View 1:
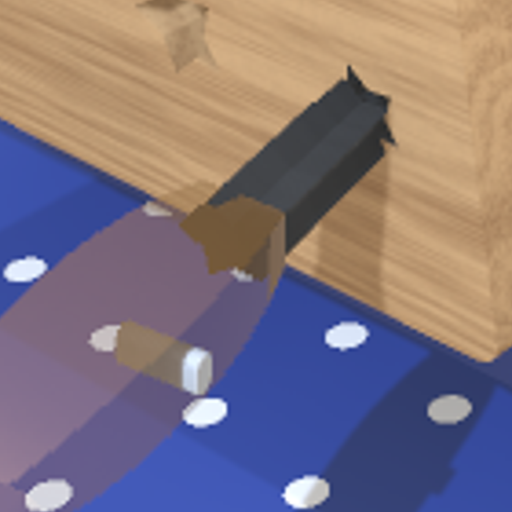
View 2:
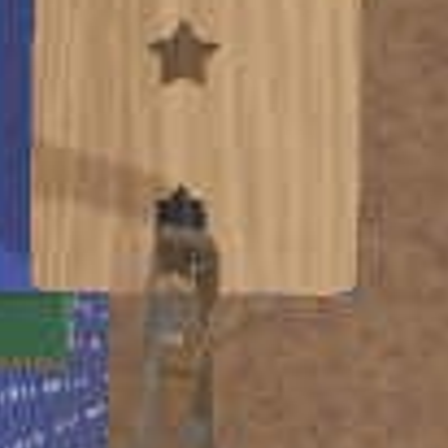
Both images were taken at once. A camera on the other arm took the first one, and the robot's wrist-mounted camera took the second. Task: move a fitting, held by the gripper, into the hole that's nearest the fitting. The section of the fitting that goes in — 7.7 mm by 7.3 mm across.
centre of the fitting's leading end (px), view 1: x=354, y=117
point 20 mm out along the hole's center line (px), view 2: x=178, y=216
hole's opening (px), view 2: x=180, y=210
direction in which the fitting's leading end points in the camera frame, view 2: [-0.08, -0.29, 0.96]
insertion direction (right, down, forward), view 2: [-0.07, 0.00, 1.00]
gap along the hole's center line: 0.14 cm
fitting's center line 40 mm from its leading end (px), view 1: x=73, y=389
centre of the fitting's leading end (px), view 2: x=179, y=211
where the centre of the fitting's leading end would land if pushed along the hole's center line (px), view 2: x=180, y=211
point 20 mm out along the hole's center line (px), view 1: x=184, y=214
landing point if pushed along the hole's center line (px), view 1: x=366, y=110
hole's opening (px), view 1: x=365, y=110
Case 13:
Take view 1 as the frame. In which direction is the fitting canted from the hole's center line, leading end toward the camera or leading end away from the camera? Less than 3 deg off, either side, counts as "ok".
away
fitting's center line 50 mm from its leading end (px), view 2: x=177, y=341
